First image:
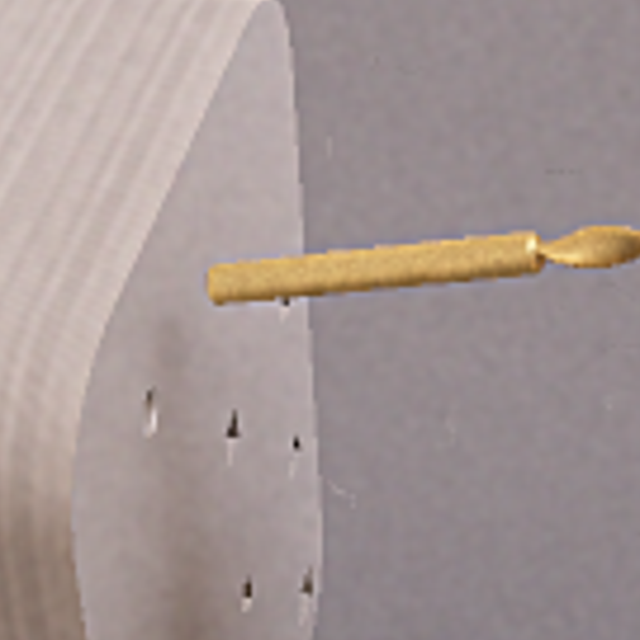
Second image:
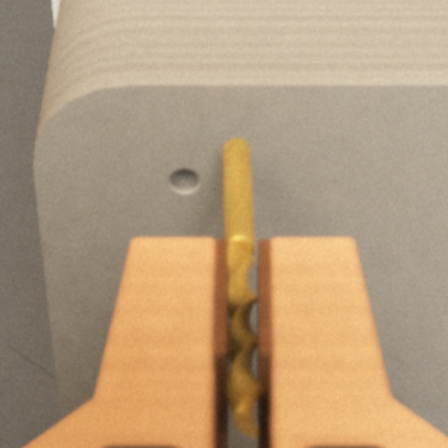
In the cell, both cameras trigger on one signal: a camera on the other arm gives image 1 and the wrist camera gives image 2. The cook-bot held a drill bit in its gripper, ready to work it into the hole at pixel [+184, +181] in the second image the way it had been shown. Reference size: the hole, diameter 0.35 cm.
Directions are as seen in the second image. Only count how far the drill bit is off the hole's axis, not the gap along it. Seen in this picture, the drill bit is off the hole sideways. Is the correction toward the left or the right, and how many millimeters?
Toward the left, 6 mm
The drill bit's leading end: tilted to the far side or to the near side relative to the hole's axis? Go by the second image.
Far side
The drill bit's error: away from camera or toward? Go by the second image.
Toward the camera.
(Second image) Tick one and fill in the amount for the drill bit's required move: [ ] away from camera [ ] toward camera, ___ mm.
Away from camera, 8 mm
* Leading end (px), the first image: (212, 285)
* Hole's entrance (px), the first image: (150, 413)
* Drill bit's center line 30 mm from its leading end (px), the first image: (604, 246)
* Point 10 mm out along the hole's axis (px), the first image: (277, 430)
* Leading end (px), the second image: (236, 148)
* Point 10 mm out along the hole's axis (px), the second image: (181, 235)
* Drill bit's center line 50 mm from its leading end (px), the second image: (244, 383)
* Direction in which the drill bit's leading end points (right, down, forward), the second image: [-0.02, -0.41, 0.91]
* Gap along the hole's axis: 4 mm
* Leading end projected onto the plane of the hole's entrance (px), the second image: (236, 129)
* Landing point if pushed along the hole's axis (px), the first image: (164, 280)
